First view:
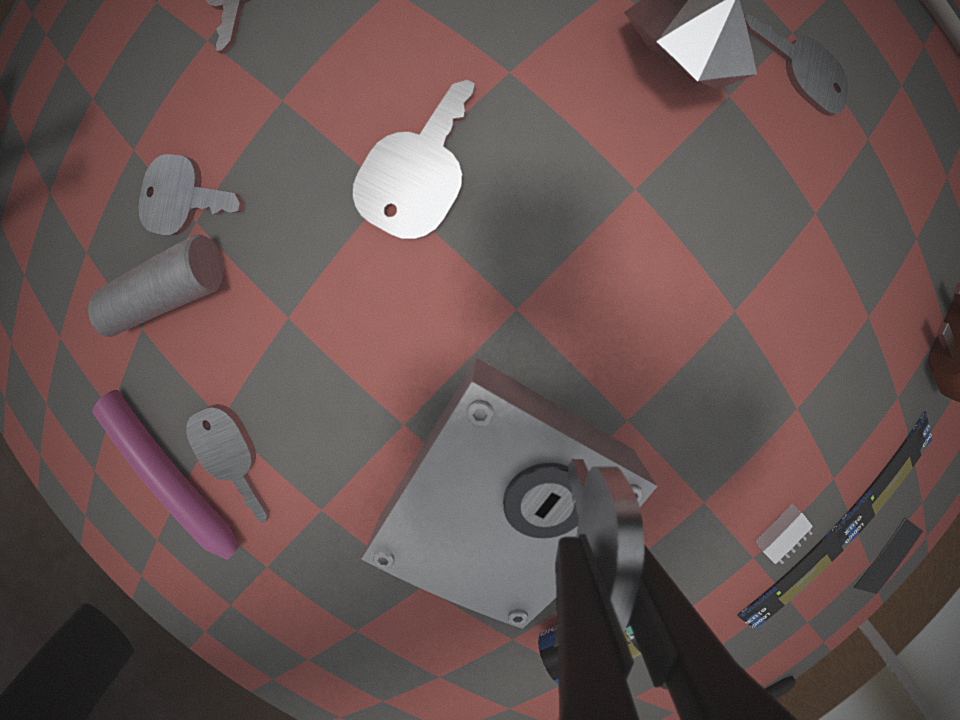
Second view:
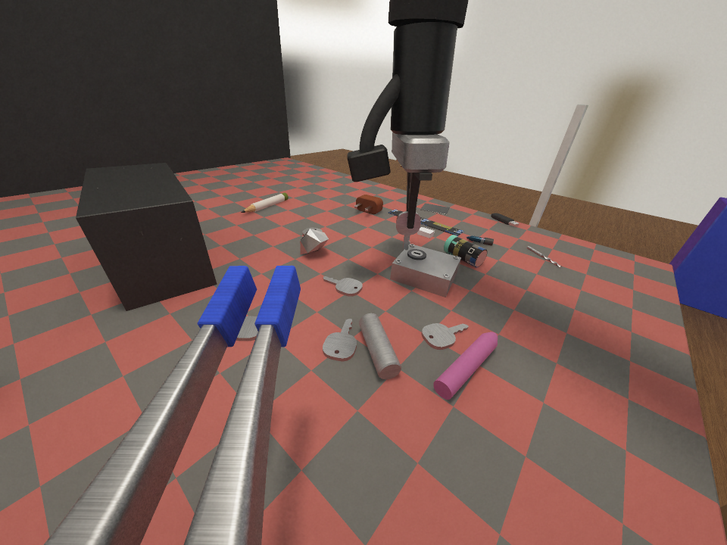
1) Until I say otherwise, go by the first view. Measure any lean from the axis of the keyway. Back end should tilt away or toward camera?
away
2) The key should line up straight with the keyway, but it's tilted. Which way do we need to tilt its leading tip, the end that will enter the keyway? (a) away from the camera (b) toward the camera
b
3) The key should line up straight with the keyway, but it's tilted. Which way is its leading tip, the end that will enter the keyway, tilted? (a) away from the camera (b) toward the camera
a
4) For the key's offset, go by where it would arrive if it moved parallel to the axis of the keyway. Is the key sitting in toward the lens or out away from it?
in
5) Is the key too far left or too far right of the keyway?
right
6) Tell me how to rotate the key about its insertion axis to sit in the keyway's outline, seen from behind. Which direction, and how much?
Clockwise, 29 degrees
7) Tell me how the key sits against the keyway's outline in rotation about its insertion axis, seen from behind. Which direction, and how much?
Counterclockwise, 29 degrees
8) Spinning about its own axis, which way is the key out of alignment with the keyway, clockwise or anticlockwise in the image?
It's out anticlockwise.
